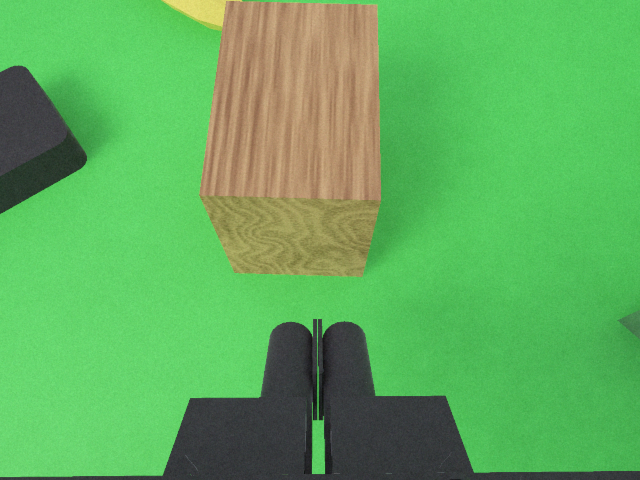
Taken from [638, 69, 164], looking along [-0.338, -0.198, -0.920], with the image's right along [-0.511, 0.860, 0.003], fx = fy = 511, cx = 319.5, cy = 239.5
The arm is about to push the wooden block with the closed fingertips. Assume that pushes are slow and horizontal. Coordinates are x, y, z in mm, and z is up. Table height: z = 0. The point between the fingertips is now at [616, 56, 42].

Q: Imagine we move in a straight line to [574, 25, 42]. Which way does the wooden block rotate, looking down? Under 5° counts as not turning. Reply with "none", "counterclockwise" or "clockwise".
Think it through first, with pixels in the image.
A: The push goes from [317, 340] to [298, 153].
In the image, it goes mostly up.
The center of mass is at [299, 150]. Projected to the push's height, it's at [298, 123].
The push's line passes through the center of mass.
Pushing up, through the center of mass, slides it with almost no turn.
Answer: none

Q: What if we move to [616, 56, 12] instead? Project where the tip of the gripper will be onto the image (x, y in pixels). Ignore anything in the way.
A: [317, 361]

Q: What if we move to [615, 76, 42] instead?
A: [394, 378]
